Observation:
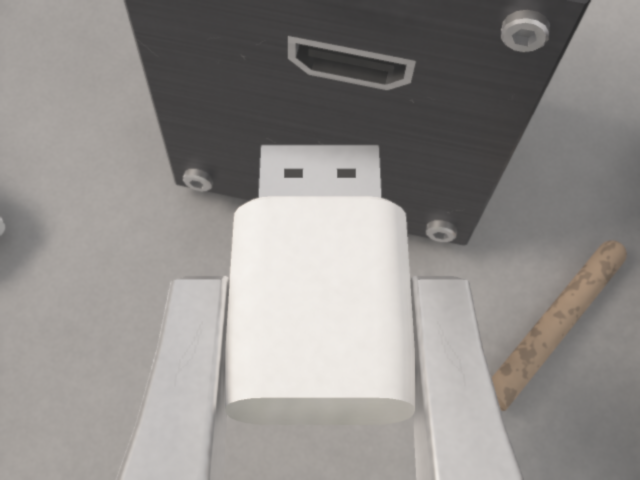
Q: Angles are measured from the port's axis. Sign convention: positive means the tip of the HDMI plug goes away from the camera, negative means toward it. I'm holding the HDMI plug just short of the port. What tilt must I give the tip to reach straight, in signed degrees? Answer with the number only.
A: -5
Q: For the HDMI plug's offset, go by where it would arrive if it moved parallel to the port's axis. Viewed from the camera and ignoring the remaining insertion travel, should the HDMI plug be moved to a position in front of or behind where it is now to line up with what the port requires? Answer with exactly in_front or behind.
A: in_front
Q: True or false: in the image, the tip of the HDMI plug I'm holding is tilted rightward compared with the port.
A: False
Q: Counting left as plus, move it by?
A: -0.8 mm
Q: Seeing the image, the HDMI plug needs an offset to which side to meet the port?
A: The right
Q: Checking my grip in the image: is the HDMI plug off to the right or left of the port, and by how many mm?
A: Left, 0.8 mm
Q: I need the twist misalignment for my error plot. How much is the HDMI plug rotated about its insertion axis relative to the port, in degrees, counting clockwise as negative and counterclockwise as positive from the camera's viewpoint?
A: 3°
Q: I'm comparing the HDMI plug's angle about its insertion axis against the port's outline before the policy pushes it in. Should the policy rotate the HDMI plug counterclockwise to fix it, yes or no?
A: No.
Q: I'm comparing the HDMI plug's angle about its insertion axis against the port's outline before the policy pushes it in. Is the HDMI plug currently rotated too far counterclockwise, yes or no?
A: Yes.
